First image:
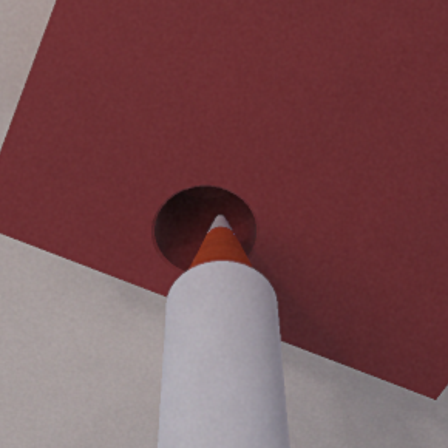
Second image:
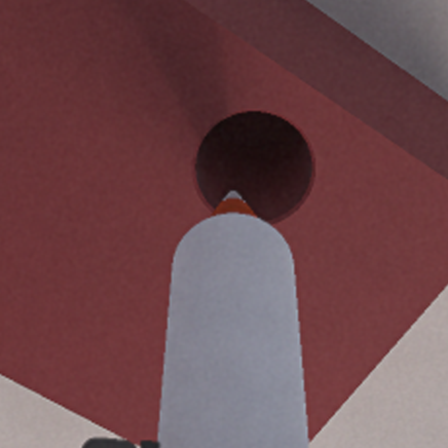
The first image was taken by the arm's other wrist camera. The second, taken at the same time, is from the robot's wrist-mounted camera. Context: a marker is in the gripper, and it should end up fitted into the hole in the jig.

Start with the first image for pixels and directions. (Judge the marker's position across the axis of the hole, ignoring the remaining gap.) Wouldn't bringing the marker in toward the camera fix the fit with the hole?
No
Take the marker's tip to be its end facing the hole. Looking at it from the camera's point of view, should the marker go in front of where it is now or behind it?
behind
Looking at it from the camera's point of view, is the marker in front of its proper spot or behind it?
front
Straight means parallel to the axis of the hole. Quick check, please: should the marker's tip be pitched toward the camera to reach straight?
No
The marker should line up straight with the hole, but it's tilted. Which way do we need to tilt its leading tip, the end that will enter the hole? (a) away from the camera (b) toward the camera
a
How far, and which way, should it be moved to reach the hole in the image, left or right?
2.4 mm left
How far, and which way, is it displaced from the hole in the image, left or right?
2.4 mm right
